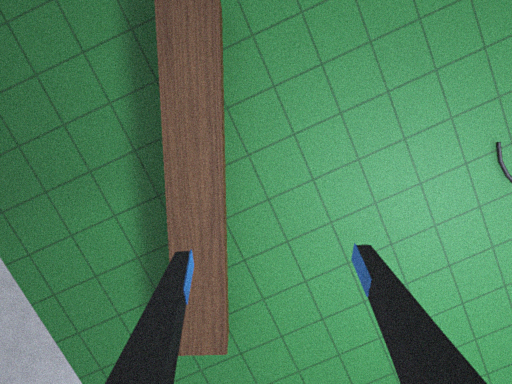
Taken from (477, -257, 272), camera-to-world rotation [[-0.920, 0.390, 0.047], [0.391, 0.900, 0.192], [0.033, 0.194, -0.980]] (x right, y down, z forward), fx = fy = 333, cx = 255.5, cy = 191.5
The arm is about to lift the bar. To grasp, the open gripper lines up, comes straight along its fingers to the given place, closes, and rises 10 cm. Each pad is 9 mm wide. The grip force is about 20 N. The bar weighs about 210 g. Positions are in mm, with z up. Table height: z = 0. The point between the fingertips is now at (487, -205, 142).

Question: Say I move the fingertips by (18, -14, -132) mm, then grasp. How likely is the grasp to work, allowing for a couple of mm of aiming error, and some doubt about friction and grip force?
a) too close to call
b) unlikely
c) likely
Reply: b
